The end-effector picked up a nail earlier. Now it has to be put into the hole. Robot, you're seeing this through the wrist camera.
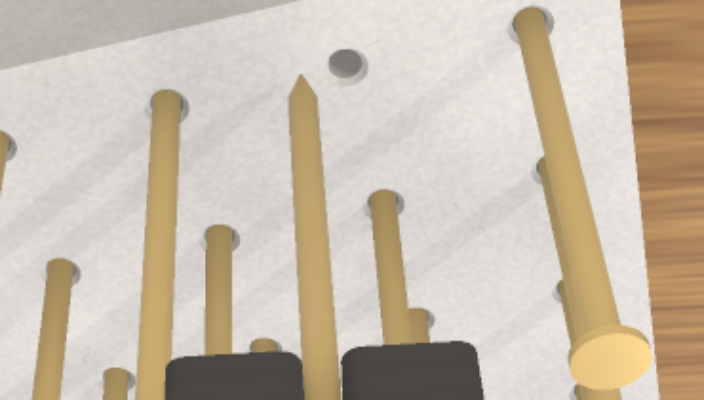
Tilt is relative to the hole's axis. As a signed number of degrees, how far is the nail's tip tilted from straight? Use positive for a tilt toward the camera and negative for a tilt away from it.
-4°
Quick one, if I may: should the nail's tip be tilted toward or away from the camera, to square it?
Toward
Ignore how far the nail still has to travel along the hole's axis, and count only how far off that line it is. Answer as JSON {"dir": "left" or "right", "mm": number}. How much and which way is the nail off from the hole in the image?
{"dir": "left", "mm": 4.8}
